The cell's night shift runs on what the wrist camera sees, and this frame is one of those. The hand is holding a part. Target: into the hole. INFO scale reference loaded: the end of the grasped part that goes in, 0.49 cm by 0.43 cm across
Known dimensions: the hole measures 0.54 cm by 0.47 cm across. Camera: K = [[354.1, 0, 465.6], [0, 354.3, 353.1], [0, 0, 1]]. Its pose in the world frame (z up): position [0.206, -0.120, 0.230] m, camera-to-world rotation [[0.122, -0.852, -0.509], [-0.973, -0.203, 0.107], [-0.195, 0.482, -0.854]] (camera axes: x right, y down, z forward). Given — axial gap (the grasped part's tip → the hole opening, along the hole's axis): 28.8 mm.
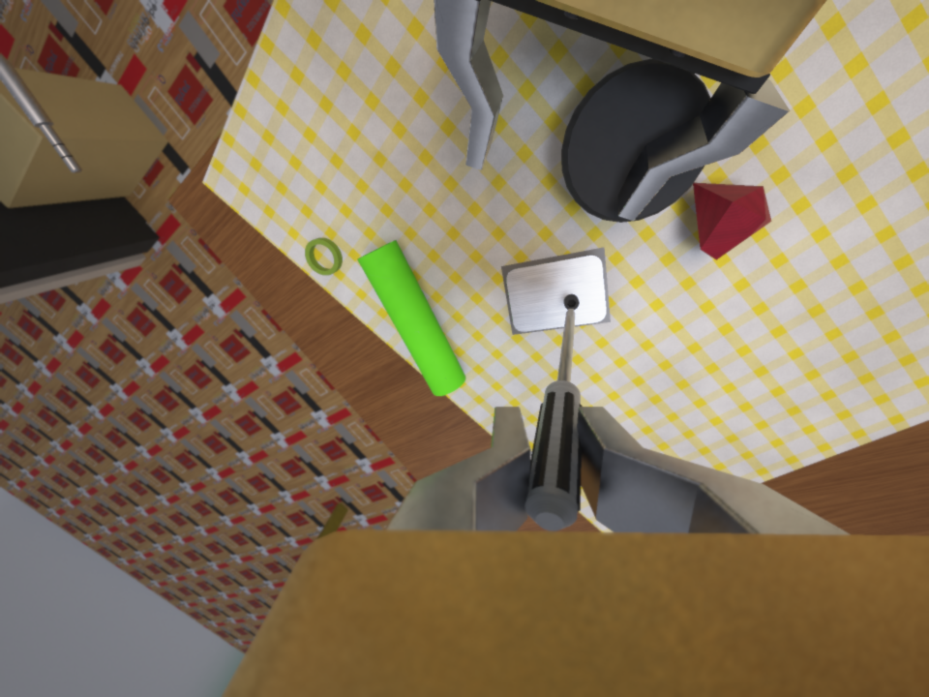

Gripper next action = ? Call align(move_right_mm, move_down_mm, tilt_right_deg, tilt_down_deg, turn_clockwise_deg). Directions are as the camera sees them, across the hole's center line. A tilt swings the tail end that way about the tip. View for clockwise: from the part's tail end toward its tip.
align(1.7, 0.8, 3, -10, -12)
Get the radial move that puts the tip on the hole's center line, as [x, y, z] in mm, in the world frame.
[-0.5, -1.8, 0.2]
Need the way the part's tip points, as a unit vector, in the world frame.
[0.02, -0.09, -1.00]
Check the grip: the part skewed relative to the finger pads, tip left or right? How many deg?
15 degrees right
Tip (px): [570, 312]
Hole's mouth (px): [571, 303]
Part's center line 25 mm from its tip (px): [568, 332]
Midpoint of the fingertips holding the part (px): [547, 438]
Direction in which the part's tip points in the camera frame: [0.28, -0.48, 0.83]
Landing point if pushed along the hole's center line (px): [568, 301]
